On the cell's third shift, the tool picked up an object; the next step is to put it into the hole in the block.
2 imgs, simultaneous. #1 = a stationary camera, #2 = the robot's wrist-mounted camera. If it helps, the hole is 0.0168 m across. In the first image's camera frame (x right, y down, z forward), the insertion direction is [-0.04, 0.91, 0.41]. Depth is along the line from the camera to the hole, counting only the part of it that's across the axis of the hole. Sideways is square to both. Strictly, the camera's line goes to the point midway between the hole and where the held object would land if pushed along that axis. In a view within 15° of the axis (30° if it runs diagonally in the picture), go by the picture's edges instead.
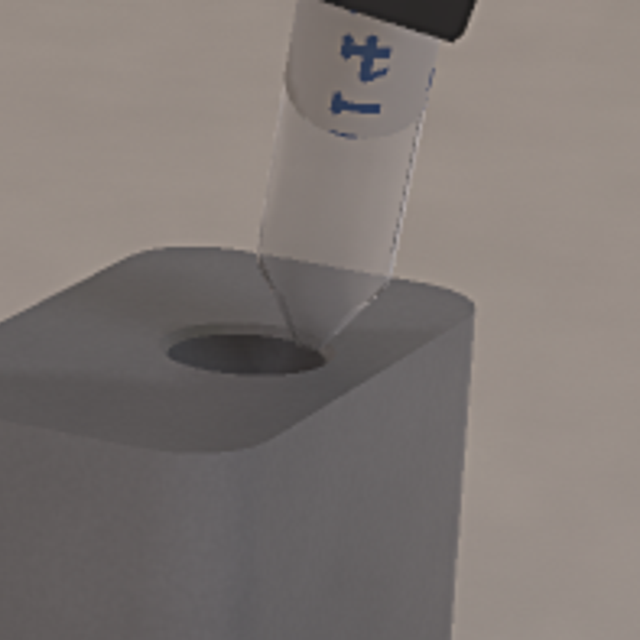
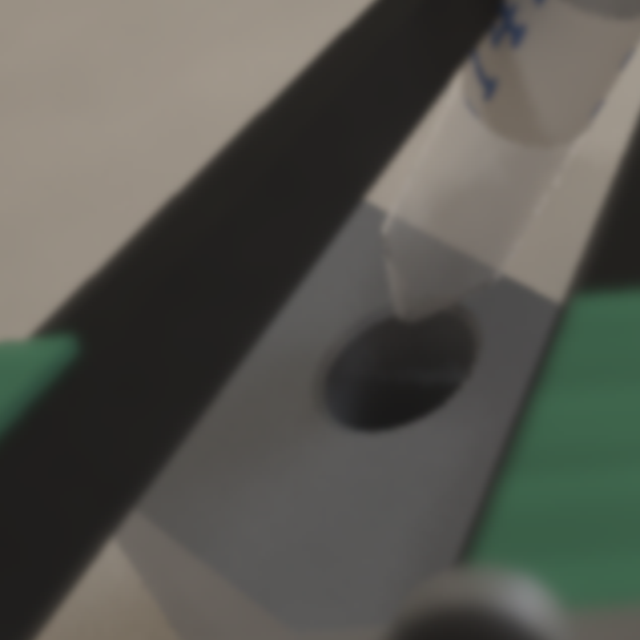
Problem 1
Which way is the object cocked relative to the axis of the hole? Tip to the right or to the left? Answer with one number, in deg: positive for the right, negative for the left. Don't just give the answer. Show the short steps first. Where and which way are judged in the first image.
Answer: Tip at [310, 337]
30 mm back along its center line: [345, 144]
If it were straight, that would be at [326, 57]
The difference has a component of 22.8 px to the right
At about 9.84 px/mm, that's 22.8 / 9.84 = 2.3 mm
Its top leans asin(2.3 / 30) = 4° that way, so its tip points to the left
=> -4

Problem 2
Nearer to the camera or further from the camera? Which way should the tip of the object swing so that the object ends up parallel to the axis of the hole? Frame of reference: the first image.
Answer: Nearer

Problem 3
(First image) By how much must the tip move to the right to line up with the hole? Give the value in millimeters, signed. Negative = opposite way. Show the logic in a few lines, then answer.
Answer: Tip at [310, 337], hole at [247, 348]
Gap along the axis ≈ 1.1 mm
Pushed straight in, it lands at [309, 348]
Its miss has a component of 62.2 px to the right
Scale that way ≈ 9.48 px/mm
Offset = 62.2 / 9.48 = 6.6 mm
=> -6.6

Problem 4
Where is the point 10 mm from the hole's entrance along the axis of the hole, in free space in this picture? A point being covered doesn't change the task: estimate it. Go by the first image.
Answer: [252, 256]

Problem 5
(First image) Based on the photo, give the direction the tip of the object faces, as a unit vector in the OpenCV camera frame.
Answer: [-0.08, 0.54, 0.84]

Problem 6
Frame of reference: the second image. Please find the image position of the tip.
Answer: [410, 308]

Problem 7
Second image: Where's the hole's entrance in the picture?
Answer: [398, 362]

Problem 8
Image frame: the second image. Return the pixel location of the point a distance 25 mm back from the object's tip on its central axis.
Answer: [484, 175]

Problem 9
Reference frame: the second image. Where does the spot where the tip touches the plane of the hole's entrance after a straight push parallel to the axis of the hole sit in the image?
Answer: [412, 314]

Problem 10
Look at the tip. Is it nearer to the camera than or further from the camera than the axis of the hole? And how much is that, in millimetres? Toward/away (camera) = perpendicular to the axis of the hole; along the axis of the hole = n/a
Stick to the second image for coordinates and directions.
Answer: Further, 5.9 mm

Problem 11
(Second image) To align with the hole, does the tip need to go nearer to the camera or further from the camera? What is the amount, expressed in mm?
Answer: Nearer, 5.9 mm
